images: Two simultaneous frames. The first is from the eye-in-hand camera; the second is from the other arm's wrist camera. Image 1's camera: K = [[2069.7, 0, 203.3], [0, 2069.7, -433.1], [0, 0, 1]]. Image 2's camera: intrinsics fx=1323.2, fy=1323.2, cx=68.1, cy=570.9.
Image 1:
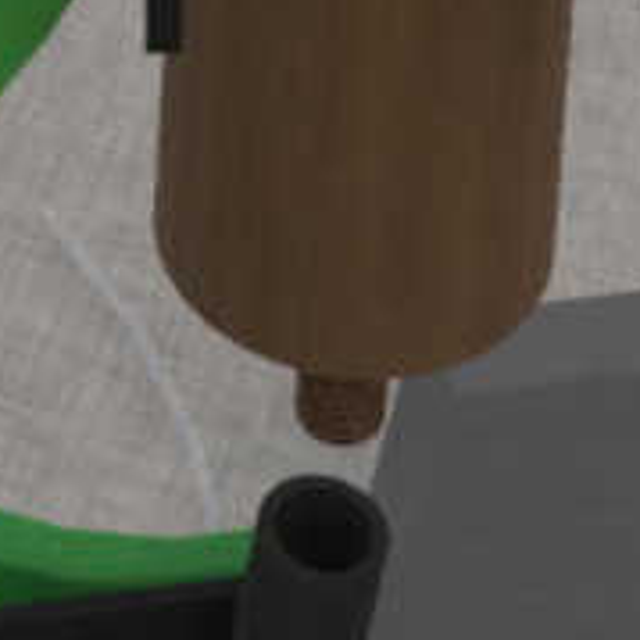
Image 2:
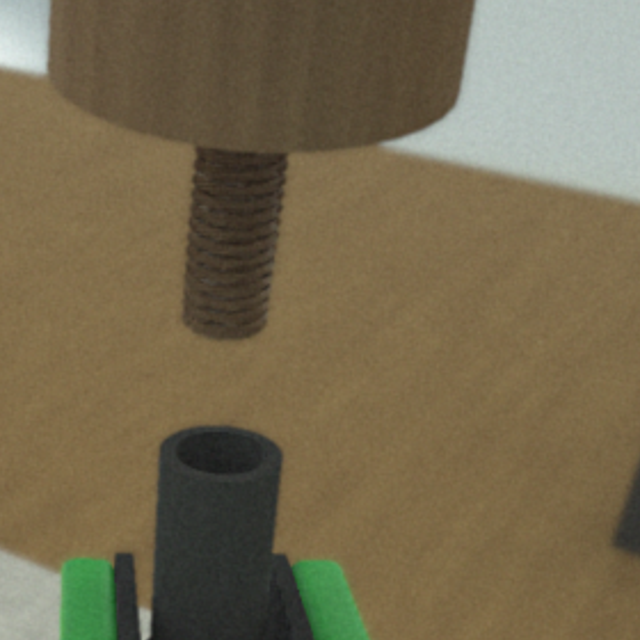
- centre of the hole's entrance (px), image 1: (323, 529)
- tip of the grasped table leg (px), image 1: (340, 411)
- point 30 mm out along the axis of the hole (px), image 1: (382, 267)
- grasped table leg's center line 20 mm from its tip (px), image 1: (351, 238)
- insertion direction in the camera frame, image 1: [-0.14, 0.90, 0.41]
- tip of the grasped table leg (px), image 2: (223, 321)
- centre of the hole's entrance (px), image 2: (220, 452)
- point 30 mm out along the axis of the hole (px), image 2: (245, 130)
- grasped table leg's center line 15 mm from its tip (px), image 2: (241, 159)
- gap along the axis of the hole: 13.4 mm
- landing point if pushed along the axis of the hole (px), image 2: (213, 454)
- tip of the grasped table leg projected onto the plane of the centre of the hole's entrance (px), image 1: (315, 523)
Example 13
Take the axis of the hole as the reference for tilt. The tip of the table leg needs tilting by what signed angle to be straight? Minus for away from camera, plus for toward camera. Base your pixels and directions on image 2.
+7°
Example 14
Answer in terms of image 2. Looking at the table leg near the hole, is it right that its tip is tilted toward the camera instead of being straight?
No
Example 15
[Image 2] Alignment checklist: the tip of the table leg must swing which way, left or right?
right
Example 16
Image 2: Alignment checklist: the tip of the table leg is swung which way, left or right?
left
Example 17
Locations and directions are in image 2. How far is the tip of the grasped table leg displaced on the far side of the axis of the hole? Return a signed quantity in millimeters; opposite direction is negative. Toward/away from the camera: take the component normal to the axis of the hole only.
-0.6
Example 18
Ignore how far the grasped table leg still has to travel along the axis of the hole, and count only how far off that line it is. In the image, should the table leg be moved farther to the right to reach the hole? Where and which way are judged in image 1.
Yes
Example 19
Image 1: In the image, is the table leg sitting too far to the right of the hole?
No
